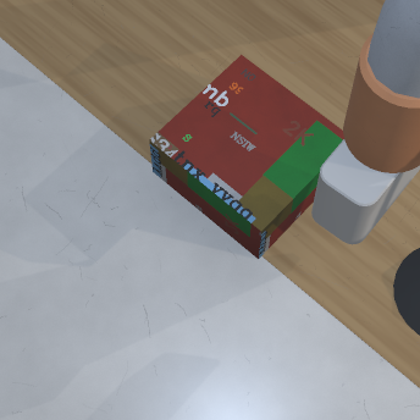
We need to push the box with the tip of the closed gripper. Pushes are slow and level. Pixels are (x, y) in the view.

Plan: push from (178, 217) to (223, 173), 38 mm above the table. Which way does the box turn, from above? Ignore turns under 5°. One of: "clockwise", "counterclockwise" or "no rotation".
no rotation
